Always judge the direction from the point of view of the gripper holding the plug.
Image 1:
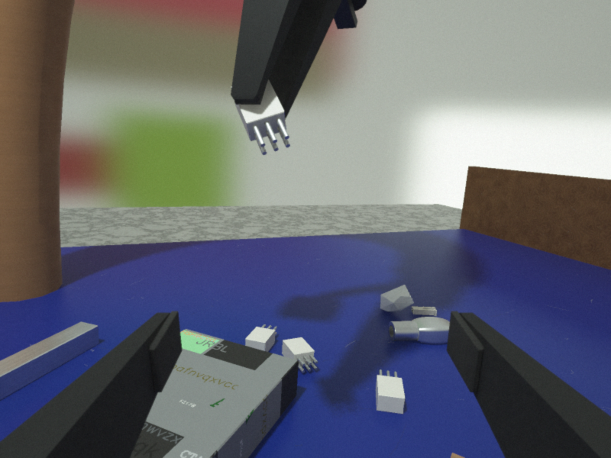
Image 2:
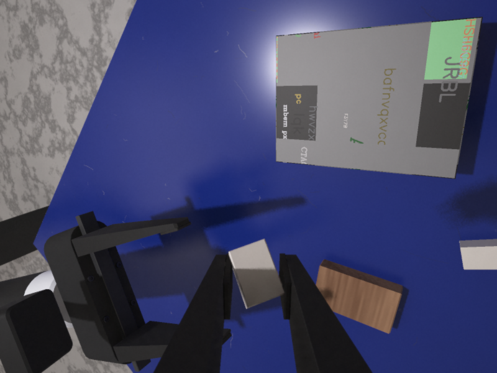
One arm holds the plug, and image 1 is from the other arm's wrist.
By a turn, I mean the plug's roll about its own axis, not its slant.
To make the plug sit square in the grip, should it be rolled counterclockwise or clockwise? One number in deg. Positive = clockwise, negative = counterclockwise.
20
